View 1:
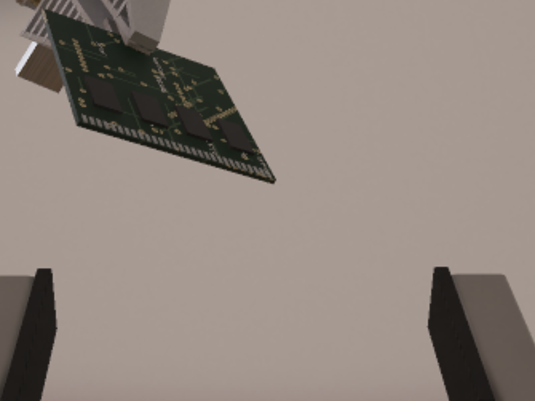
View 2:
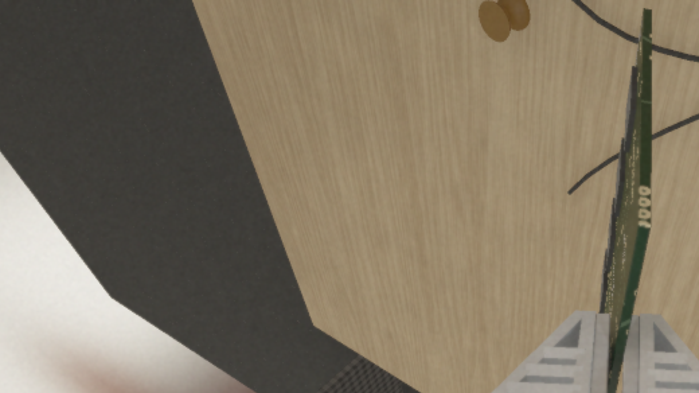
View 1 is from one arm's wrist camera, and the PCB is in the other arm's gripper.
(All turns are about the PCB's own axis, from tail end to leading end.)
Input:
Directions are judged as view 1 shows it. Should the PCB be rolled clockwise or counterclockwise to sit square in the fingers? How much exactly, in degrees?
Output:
clockwise, 6°
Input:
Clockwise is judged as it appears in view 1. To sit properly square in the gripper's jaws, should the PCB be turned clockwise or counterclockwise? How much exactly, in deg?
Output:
clockwise, 6°
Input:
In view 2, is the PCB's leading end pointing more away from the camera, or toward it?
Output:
away
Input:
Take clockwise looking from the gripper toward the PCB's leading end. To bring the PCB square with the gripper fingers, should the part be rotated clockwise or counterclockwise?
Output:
counterclockwise
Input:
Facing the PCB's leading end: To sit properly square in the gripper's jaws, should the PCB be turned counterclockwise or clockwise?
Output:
clockwise
